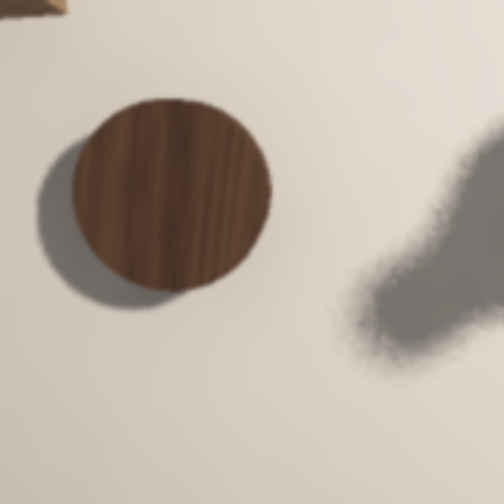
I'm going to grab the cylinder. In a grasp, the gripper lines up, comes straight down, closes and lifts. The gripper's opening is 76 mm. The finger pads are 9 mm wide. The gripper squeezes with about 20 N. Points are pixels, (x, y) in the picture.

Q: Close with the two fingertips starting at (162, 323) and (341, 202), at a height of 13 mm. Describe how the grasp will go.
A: A finger catches its edge, and pushes it aside.
